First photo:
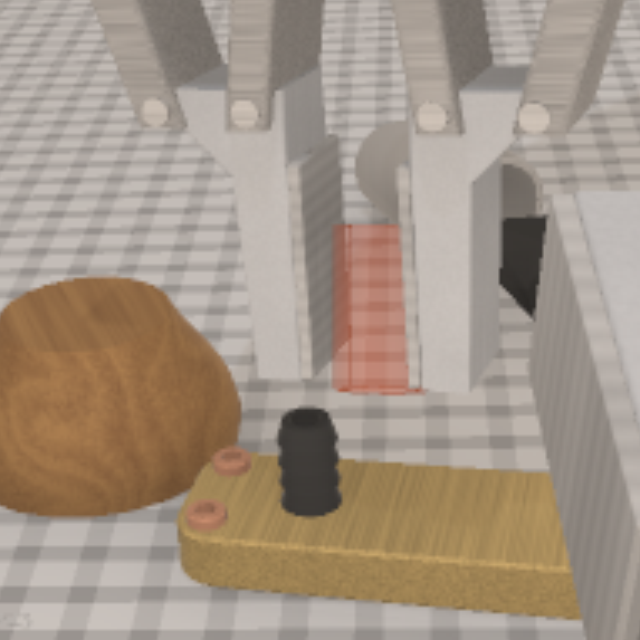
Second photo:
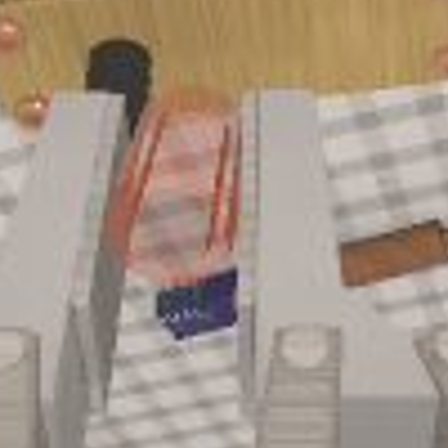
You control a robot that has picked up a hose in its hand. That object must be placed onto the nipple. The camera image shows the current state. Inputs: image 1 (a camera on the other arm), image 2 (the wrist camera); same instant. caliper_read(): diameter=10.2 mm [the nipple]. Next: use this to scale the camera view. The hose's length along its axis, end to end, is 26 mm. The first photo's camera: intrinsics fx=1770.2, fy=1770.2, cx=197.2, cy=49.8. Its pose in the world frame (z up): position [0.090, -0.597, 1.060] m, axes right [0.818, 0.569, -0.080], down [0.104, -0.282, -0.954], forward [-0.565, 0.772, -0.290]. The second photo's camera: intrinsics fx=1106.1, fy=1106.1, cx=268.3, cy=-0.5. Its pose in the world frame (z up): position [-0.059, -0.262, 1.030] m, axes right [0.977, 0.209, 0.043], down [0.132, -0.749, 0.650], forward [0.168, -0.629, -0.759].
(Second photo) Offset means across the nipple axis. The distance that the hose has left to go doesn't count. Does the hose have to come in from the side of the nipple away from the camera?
No

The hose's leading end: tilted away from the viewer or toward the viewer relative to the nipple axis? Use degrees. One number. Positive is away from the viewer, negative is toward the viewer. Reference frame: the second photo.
22.7

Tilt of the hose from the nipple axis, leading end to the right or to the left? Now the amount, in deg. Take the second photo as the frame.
Right, 6.4 deg

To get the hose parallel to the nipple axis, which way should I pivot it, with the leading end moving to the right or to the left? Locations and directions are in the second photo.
Left
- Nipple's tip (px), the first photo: [305, 418]
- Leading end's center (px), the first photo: [381, 390]
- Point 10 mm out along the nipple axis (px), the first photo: [301, 363]
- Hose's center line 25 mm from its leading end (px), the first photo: [381, 233]
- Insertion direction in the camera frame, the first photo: [0.08, 0.95, 0.29]
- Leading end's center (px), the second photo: [192, 135]
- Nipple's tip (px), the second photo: [113, 133]
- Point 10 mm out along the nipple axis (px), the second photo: [109, 186]
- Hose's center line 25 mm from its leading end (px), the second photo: [172, 222]
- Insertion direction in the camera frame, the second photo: [-0.04, -0.65, 0.76]
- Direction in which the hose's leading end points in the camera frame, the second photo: [0.03, -0.30, 0.95]
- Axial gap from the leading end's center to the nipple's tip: 5 mm
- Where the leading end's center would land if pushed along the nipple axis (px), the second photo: [193, 111]
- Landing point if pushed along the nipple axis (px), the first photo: [382, 415]

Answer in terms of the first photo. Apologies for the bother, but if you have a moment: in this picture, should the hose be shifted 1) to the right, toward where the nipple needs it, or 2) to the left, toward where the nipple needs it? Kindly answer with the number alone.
2

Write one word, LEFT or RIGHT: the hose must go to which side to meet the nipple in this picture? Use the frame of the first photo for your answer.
LEFT

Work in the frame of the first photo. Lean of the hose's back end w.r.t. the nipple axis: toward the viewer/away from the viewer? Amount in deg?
Away, 23.3 deg

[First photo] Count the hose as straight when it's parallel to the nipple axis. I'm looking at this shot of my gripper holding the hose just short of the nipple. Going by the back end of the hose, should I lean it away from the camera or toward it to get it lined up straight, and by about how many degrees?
Toward the camera, 23.3°
